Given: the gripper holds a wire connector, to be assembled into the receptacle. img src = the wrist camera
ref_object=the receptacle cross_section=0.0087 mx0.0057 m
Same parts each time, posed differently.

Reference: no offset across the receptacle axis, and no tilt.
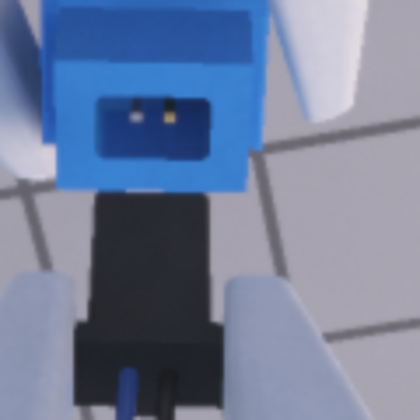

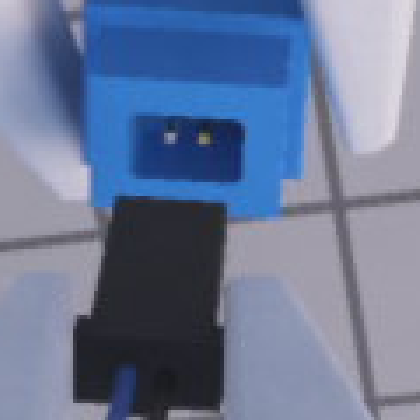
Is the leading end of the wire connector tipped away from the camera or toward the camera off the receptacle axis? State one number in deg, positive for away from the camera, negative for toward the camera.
0
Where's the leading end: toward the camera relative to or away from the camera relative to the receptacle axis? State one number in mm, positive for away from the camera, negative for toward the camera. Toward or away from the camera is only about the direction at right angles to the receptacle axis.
0.0
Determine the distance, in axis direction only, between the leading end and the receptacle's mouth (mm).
10.3 mm
